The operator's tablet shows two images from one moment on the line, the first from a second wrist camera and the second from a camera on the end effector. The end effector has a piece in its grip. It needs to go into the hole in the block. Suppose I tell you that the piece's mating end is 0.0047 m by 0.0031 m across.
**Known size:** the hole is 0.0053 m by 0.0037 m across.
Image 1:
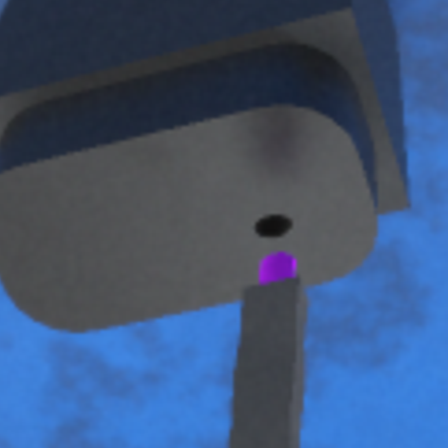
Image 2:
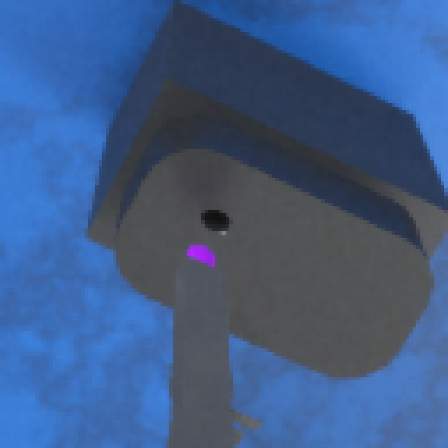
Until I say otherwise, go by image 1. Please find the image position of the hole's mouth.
(273, 226)

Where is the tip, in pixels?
(278, 261)

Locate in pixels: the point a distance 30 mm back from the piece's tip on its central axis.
(266, 422)

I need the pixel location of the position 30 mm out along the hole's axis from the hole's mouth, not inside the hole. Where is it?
(263, 372)

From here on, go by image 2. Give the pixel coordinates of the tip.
(201, 255)

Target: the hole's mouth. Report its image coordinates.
(216, 220)

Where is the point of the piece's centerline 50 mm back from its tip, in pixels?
(201, 424)

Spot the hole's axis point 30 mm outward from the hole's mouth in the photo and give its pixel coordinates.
(216, 303)

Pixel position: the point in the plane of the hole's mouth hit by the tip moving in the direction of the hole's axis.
(201, 226)

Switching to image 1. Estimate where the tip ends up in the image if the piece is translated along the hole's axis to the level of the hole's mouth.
(281, 212)

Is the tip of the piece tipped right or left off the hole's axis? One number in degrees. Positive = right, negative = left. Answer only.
0

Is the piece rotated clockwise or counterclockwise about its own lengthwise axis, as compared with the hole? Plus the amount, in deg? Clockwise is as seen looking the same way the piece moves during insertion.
Unclear from this view: probably between 5° clockwise and 27° counterclockwise. I'd look again from closer, or from another side.

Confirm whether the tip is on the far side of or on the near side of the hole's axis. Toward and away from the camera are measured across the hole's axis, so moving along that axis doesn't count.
near side
